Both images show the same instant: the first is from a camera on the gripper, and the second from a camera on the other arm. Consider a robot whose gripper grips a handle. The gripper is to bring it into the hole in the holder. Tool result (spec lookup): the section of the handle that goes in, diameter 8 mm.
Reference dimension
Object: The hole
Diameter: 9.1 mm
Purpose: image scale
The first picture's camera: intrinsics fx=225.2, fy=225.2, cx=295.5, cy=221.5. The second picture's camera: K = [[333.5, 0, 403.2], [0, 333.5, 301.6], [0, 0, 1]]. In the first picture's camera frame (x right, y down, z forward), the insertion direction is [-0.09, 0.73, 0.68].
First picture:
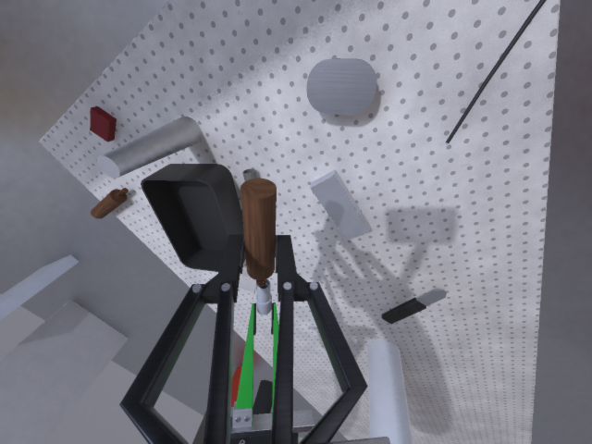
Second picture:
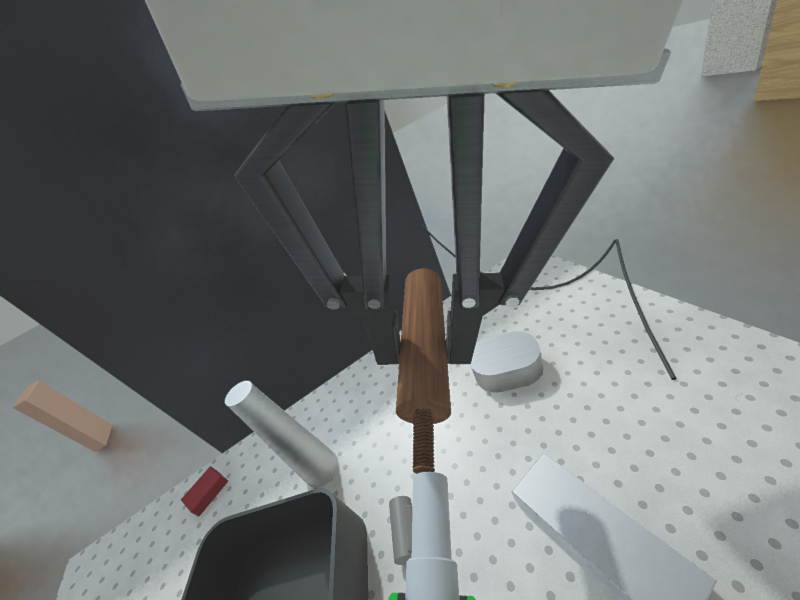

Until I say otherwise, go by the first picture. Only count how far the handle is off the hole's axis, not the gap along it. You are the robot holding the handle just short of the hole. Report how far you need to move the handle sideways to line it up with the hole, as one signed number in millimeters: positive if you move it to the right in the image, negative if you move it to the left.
+2.2 mm

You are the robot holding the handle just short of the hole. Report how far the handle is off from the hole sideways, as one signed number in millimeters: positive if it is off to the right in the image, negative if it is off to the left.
-2.2 mm

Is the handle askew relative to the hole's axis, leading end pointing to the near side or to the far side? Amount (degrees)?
0°
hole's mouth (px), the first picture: [263, 283]
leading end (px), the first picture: [261, 283]
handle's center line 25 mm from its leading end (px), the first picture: [260, 265]
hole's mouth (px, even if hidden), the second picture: [430, 477]
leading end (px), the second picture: [423, 471]
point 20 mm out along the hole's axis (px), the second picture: [429, 421]
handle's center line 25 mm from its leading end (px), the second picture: [423, 404]
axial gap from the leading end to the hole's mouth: 0.0018 m
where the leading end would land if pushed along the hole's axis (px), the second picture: [423, 477]
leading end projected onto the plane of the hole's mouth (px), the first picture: [261, 284]
